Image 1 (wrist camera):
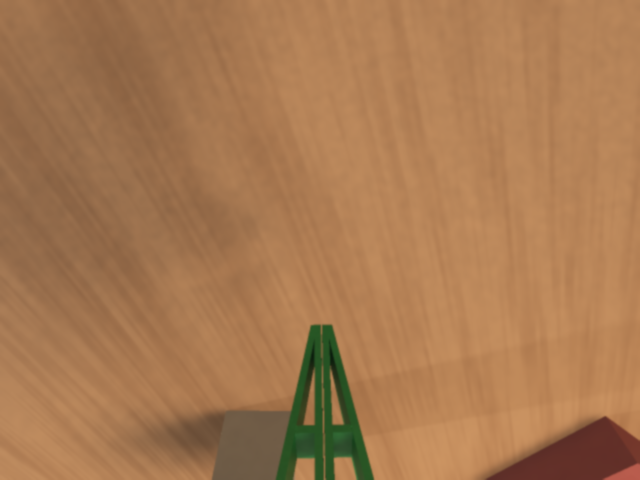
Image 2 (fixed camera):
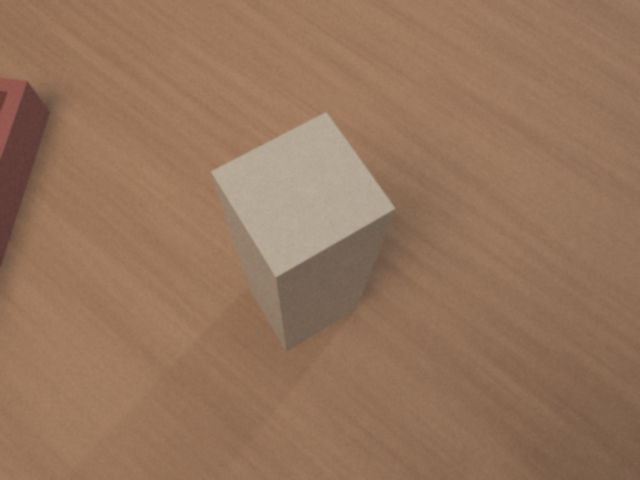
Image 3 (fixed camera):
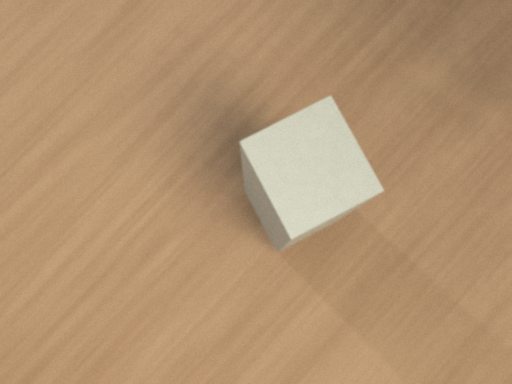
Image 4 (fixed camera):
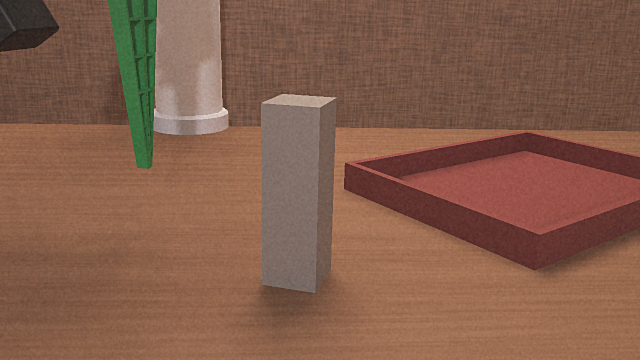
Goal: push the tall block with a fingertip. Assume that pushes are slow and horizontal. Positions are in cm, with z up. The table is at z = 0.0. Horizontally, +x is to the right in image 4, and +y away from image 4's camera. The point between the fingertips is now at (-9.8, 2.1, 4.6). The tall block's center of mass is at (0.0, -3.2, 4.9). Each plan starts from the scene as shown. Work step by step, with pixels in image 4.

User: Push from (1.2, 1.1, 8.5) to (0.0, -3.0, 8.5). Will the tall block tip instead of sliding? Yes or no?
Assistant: Center of mass: (298, 192)
Path: (323, 112) to (301, 126)
The push is 8.5 cm up, and the edge of the base is 1.6 cm past the center of mass.
Tipping takes table friction over about 0.2, and most tables have more.
Answer: Yes

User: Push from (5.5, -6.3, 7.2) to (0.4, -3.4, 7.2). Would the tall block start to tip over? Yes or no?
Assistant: Center of mass: (298, 192)
Path: (415, 169) to (307, 151)
The push is 7.2 cm up, and the edge of the base is 1.6 cm past the center of mass.
Tipping takes table friction over about 0.2, and most tables have more.
Answer: Yes
